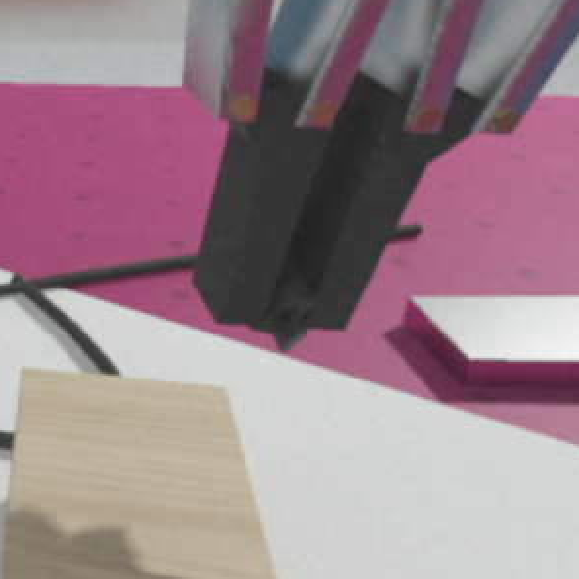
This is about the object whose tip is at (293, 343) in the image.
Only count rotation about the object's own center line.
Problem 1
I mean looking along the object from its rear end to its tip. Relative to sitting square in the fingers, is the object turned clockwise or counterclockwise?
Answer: counterclockwise
